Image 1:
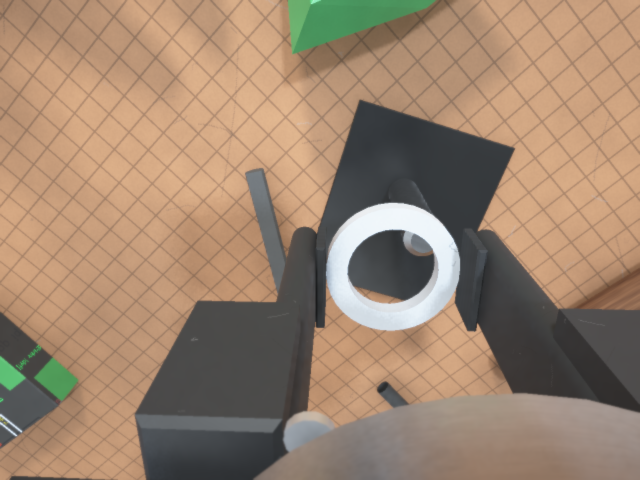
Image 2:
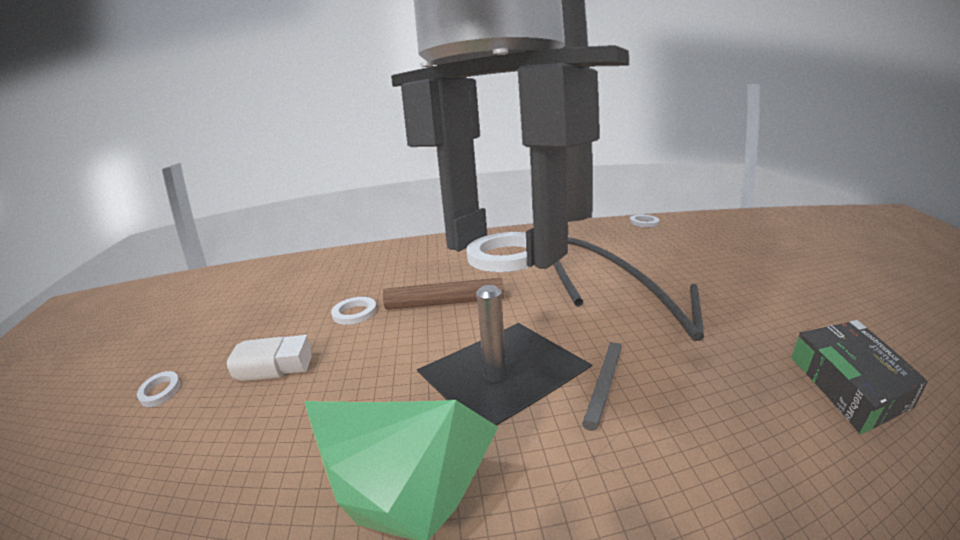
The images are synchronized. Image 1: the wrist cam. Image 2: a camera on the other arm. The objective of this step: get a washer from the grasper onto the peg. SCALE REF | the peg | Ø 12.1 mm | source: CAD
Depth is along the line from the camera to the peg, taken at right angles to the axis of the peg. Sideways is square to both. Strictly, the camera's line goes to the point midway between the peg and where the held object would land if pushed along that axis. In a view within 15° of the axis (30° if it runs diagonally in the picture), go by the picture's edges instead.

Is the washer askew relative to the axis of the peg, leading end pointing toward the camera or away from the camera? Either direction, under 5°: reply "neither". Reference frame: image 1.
neither
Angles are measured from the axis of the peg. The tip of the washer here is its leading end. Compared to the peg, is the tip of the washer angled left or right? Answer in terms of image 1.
Left.
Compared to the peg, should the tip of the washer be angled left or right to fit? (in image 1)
Right.
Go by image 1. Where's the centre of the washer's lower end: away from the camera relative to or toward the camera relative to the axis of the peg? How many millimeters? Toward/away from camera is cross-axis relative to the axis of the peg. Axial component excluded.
toward, 4.8 mm
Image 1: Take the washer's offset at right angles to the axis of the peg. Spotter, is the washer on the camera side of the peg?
Yes
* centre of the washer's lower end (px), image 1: [390, 264]
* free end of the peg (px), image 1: [424, 240]
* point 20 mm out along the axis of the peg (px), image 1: [436, 268]
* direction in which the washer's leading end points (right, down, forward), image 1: [0.02, -0.35, 0.94]
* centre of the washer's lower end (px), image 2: [507, 255]
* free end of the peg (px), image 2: [488, 288]
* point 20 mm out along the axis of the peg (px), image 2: [485, 249]
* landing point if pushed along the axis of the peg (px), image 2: [509, 294]
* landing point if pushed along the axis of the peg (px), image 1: [384, 238]
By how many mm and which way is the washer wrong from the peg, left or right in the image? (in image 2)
9.4 mm right
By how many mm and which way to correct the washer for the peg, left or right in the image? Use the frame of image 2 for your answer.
9.4 mm left
